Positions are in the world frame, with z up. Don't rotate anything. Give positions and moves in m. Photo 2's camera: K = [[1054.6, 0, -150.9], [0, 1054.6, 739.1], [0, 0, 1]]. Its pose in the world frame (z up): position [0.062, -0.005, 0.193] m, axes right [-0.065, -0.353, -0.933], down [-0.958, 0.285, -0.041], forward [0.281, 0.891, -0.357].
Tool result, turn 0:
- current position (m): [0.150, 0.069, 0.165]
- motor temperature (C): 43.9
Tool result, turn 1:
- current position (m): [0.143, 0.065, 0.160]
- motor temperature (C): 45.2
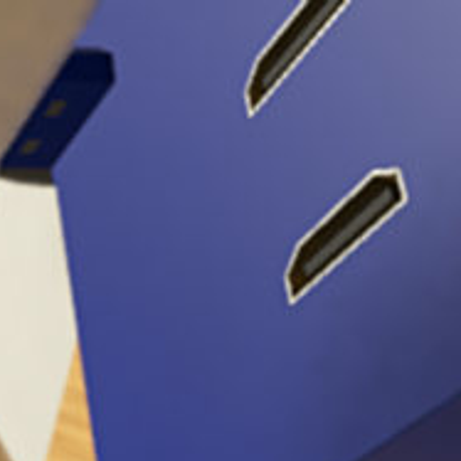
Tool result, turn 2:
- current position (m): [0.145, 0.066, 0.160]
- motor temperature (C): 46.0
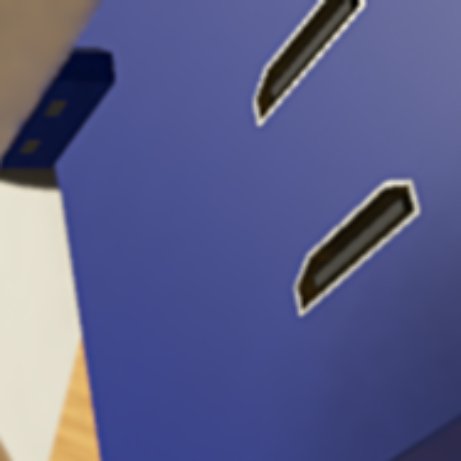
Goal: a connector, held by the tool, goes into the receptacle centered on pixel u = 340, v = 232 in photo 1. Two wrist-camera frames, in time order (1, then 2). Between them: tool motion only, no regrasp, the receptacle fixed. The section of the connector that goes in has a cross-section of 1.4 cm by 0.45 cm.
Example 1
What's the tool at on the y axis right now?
0.066 m

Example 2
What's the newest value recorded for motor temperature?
46.0 C

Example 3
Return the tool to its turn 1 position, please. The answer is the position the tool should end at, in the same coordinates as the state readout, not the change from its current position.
[0.143, 0.065, 0.160]
